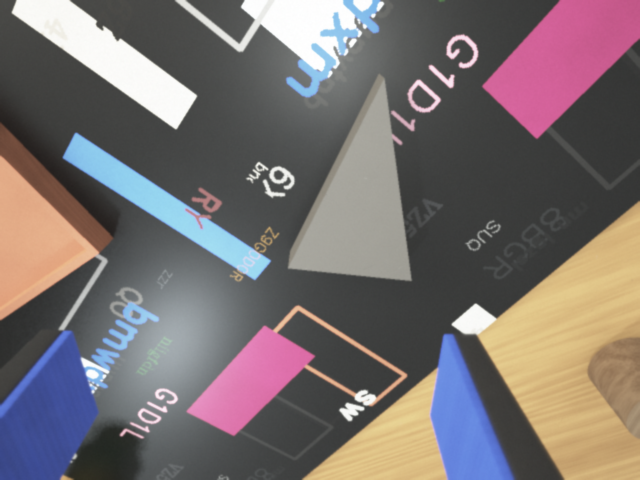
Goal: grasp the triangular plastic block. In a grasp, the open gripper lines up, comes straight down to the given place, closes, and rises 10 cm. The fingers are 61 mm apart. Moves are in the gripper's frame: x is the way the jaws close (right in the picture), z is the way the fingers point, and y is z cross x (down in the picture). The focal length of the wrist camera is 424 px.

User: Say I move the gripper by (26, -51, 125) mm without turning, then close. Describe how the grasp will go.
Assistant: The fingers miss it, and close on air.
